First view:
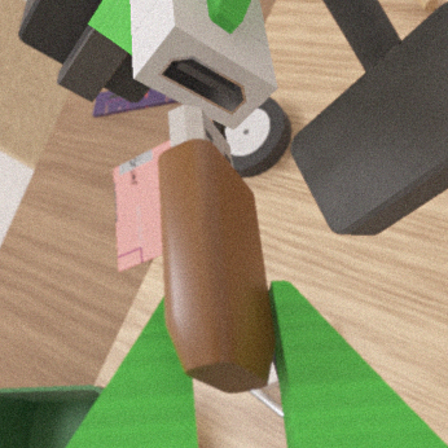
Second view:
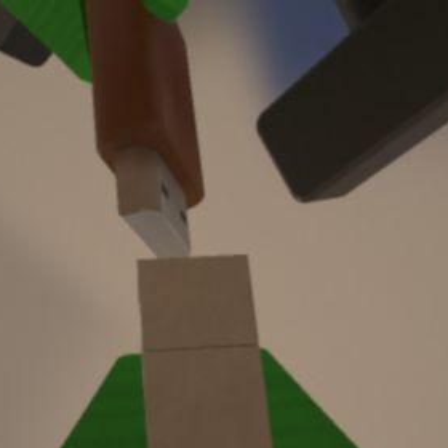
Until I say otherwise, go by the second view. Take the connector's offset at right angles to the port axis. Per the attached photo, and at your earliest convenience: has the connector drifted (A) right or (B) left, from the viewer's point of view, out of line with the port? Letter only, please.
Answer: B
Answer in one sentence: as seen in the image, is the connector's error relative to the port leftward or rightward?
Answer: Its error is leftward.
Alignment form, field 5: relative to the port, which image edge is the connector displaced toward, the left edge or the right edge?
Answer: Left edge
